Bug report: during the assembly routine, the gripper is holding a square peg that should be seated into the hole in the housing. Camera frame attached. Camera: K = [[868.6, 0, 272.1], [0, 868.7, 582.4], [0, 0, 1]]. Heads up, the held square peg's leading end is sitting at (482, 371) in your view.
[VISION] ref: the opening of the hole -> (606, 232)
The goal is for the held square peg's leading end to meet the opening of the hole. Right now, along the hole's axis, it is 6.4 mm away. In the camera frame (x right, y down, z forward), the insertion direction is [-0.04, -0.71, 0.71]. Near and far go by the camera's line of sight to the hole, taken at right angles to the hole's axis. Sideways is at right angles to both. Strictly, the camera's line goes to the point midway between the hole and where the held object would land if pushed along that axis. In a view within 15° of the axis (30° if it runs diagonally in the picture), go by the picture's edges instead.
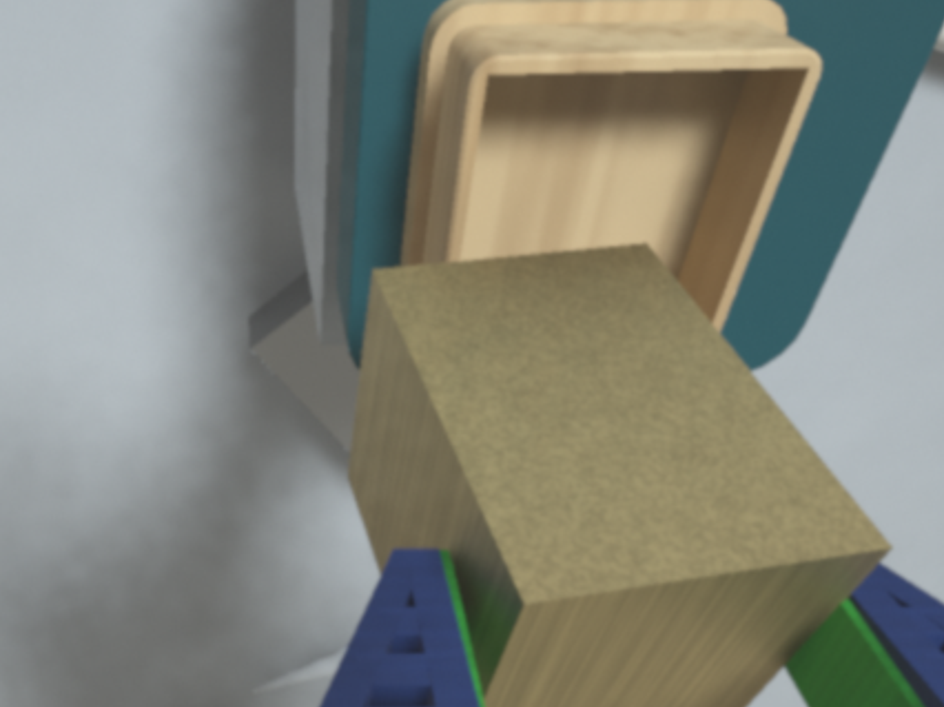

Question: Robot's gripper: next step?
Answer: Tilt the square peg's tail end 2° left and 11° towards the camera, pivoting on its leading end. Move the square peg 20 mm right and 4 mm towards the camera. Then push it straight in.
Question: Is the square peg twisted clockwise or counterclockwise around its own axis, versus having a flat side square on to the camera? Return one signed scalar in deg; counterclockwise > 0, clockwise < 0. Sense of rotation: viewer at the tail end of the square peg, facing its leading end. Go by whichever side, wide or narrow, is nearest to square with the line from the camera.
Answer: -32
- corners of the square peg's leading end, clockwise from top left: (372, 269), (646, 242), (565, 449), (347, 477)
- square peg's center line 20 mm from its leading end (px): (541, 486)
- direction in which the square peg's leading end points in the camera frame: [-0.19, -0.78, 0.59]
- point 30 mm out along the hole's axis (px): (706, 365)
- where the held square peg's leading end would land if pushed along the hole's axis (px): (471, 345)
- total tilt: 12°
